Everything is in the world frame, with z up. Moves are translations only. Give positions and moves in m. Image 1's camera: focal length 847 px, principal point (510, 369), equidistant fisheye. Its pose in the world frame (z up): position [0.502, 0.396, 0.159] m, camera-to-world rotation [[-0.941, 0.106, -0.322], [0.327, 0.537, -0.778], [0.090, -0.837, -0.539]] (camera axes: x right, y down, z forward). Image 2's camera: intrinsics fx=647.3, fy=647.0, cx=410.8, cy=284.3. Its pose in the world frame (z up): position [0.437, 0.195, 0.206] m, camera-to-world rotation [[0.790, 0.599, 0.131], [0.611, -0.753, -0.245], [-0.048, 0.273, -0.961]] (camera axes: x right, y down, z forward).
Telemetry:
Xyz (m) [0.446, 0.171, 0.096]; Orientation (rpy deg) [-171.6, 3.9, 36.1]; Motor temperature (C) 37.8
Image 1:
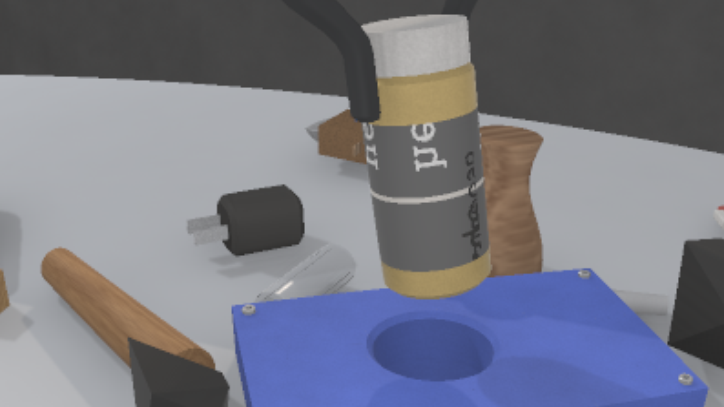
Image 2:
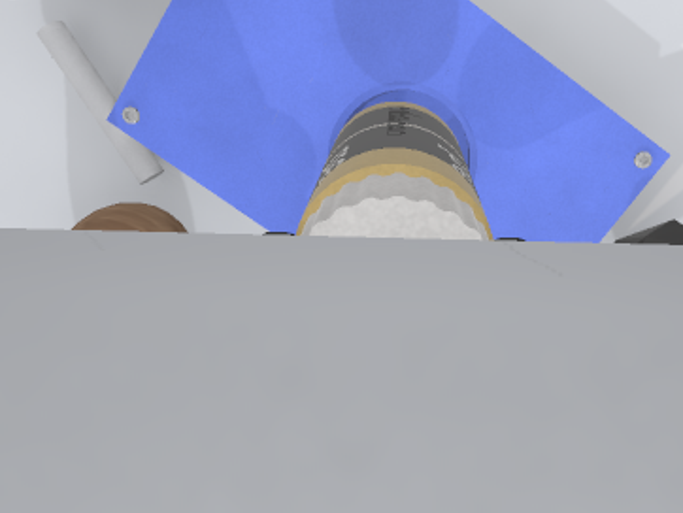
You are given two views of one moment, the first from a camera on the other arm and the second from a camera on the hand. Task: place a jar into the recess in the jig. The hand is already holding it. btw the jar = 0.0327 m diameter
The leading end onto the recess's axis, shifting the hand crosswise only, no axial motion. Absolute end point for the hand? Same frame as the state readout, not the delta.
[0.446, 0.171, 0.096]
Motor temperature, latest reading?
37.8 C
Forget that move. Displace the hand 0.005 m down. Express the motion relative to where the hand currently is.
[0.000, 0.000, -0.005]
